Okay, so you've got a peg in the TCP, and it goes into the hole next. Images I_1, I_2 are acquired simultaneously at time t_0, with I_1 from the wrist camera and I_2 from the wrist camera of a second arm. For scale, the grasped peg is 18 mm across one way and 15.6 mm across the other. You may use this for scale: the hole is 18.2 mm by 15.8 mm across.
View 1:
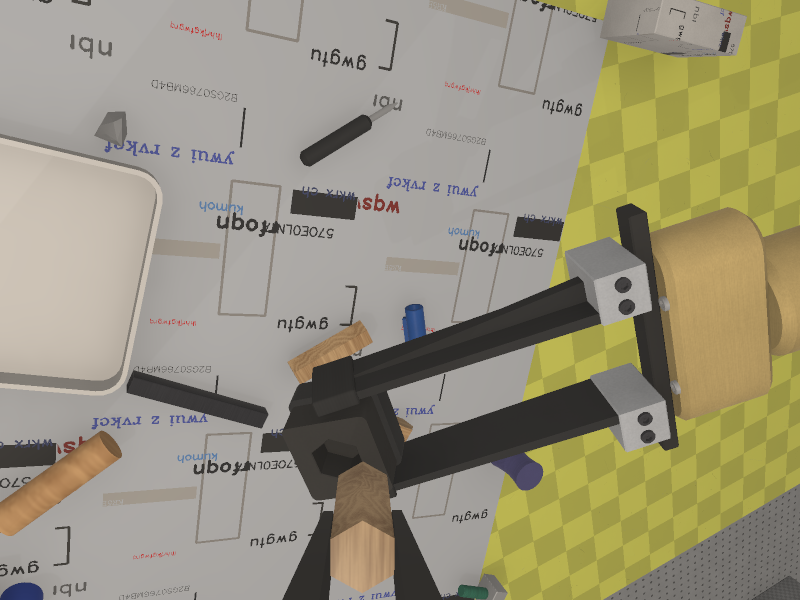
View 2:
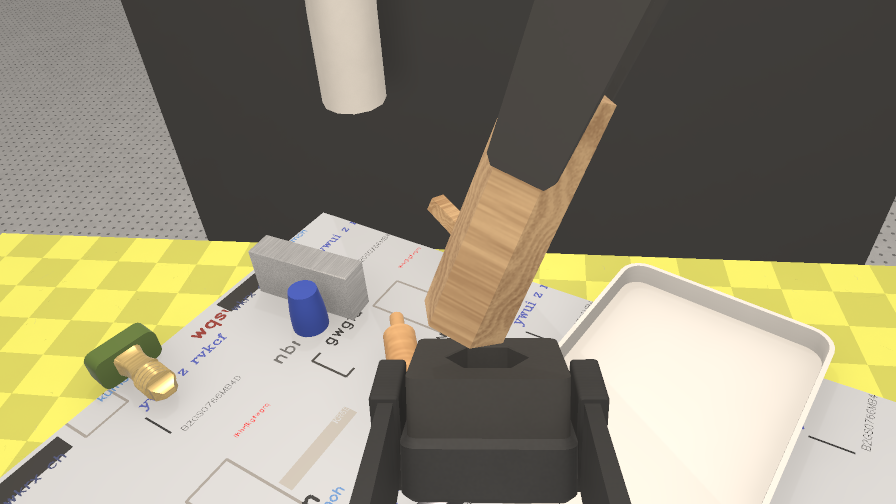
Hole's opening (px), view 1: [337, 460]
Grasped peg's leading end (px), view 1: [362, 489]
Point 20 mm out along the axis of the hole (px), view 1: [324, 505]
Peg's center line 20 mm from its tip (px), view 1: [362, 511]
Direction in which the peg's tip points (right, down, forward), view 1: [-0.06, -0.04, 1.00]
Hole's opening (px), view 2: [487, 356]
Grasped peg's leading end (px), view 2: [463, 321]
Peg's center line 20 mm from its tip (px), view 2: [500, 235]
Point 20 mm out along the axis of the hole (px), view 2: [486, 264]
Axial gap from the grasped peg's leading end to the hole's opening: 10.0 mm
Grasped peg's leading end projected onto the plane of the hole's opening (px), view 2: [463, 369]
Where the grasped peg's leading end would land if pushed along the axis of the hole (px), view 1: [367, 467]
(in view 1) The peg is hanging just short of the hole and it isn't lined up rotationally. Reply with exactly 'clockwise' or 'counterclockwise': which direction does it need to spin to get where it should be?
counterclockwise
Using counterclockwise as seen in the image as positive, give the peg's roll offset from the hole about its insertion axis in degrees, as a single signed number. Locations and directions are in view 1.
-16.6
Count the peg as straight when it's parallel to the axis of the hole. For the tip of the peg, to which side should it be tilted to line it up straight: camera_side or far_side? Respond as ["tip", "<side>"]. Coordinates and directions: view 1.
["tip", "camera_side"]
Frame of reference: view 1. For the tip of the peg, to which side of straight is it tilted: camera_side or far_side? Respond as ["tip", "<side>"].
["tip", "far_side"]
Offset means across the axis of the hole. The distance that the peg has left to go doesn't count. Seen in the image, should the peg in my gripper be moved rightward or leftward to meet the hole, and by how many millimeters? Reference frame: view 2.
Rightward, 4.9 mm
